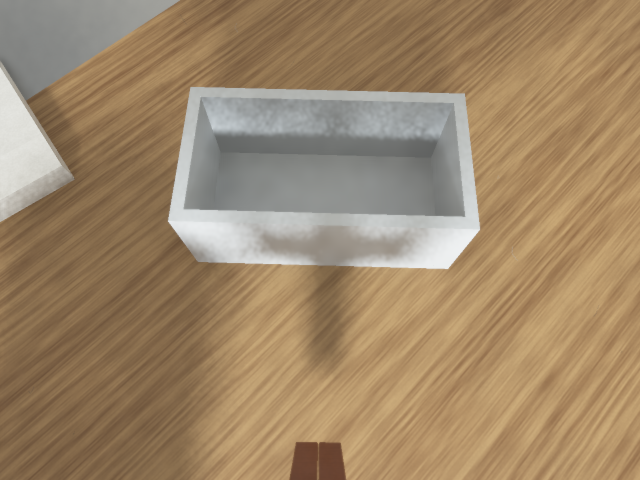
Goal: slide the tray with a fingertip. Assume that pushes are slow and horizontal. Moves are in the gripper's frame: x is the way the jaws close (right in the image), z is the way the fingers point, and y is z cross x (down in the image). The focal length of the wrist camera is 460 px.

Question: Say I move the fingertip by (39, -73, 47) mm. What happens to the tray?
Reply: It slides, and turns counterclockwise by about 30° (seen from above).

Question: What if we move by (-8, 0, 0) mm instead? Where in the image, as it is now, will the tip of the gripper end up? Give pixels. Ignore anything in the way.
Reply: (287, 472)

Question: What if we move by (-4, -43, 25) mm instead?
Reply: (305, 287)

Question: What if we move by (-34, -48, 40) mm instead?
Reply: (216, 258)

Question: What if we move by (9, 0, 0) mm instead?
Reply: (352, 472)

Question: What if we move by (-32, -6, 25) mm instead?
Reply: (218, 400)
